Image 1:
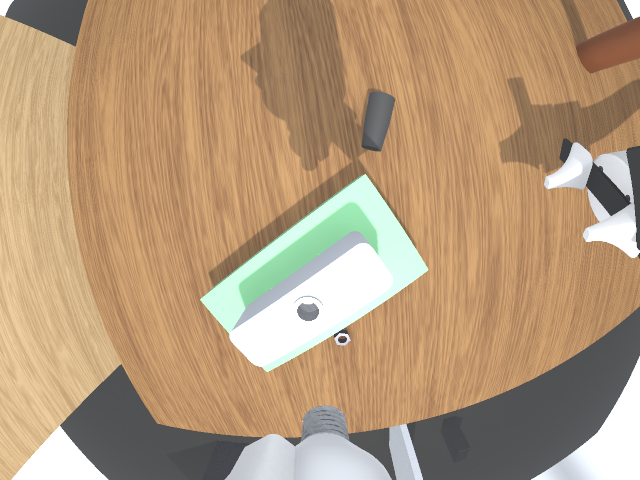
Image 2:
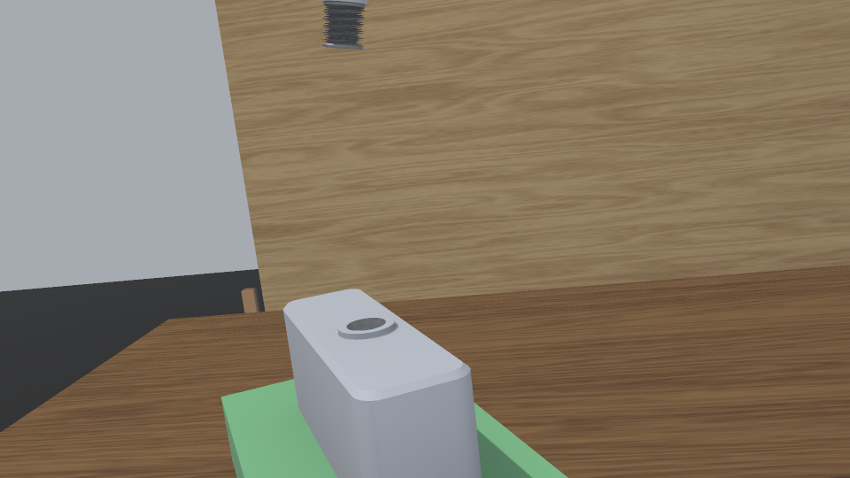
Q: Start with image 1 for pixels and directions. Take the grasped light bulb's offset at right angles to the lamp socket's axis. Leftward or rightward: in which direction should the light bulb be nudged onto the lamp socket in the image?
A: Leftward

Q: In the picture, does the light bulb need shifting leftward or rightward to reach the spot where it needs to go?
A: It needs shifting leftward.

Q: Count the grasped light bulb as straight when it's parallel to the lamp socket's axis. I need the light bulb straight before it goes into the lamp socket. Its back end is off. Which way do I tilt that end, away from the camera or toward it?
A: Away from the camera.

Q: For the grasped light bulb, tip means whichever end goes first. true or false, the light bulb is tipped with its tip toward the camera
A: false

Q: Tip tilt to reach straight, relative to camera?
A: 11° toward the camera.

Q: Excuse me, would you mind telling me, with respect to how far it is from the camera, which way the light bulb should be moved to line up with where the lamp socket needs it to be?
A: Farther from the camera

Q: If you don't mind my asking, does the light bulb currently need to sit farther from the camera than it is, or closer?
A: farther

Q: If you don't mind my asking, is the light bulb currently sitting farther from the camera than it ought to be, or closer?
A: closer
